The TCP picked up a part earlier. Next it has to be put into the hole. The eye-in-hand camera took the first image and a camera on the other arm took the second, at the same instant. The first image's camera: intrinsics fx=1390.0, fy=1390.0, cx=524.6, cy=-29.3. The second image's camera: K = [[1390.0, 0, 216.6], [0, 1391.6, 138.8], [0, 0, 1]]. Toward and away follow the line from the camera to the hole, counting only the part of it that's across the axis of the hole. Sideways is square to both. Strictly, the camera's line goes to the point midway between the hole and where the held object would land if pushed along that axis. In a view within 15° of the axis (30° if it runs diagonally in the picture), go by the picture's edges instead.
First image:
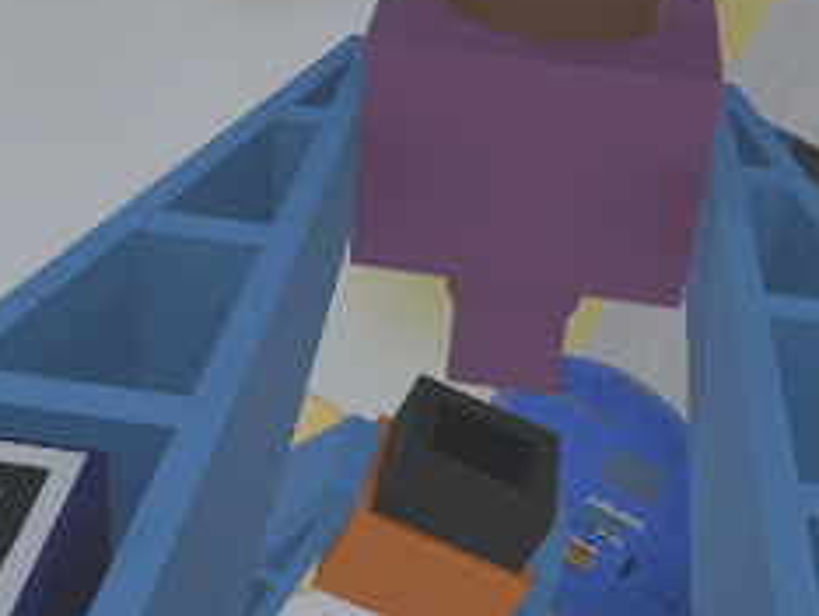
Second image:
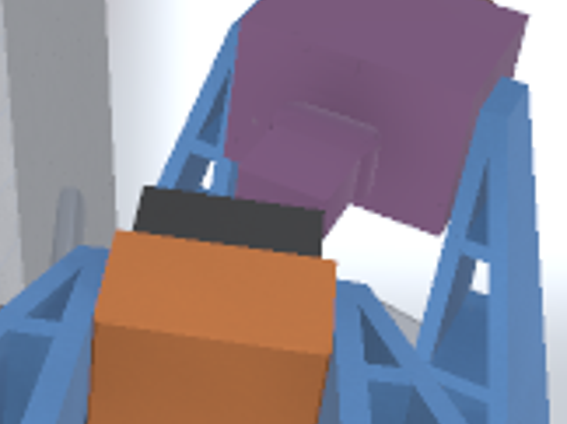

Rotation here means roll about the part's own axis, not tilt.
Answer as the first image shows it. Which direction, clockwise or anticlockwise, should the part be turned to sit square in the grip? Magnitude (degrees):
0.0 degrees
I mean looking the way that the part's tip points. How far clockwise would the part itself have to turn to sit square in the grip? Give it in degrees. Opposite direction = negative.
0.0
